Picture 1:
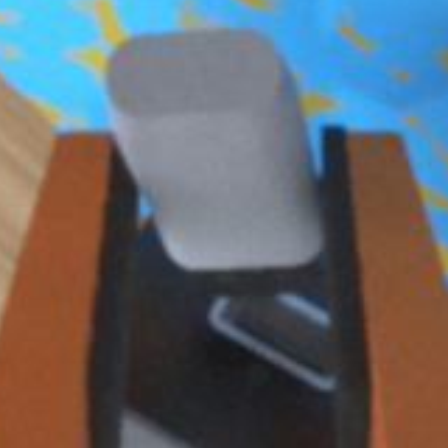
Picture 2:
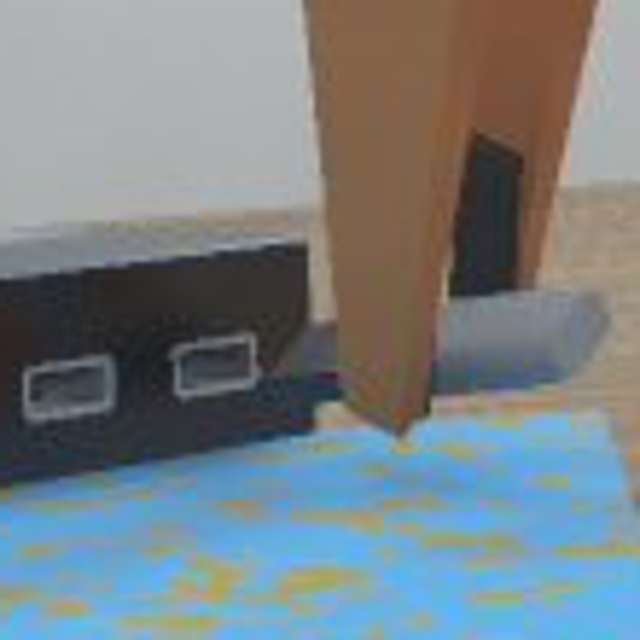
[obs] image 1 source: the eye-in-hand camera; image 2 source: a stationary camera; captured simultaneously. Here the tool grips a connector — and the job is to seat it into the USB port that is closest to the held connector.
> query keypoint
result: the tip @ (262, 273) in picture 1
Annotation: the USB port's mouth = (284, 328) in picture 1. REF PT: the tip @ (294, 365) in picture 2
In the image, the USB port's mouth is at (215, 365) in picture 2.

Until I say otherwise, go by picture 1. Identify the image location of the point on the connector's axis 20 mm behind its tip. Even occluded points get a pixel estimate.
(234, 194)
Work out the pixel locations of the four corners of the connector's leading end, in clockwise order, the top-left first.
(198, 252), (325, 246), (327, 294), (198, 300)
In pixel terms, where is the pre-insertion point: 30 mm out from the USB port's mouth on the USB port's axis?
(302, 212)
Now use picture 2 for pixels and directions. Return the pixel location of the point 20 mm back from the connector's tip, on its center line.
(421, 351)
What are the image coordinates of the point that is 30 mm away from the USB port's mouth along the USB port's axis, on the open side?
(385, 370)
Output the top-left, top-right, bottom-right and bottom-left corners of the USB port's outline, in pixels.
(177, 351), (250, 340), (252, 379), (179, 391)
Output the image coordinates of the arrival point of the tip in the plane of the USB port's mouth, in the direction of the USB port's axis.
(233, 363)
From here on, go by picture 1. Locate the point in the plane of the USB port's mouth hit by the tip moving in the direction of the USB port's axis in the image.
(257, 312)
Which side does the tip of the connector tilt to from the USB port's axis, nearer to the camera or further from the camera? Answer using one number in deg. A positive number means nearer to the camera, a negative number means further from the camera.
-2
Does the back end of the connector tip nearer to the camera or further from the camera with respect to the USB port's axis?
nearer
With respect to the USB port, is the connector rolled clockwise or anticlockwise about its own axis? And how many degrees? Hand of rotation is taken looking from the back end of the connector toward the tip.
29° anticlockwise
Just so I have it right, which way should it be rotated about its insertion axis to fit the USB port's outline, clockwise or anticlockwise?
Clockwise
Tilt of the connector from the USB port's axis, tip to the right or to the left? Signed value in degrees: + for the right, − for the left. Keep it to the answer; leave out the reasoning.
9
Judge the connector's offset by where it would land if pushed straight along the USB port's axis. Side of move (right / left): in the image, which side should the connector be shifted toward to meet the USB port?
Right
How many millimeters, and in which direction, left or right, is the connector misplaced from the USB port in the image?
3 mm, left
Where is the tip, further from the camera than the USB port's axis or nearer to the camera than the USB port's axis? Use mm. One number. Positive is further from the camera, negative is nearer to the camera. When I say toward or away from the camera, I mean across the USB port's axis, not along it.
1
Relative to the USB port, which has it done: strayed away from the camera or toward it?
away
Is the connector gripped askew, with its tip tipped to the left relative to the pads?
no
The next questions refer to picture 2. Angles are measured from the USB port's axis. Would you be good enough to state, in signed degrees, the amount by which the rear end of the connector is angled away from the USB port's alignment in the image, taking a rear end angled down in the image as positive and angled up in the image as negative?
-6°
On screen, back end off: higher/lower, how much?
Higher, 6°
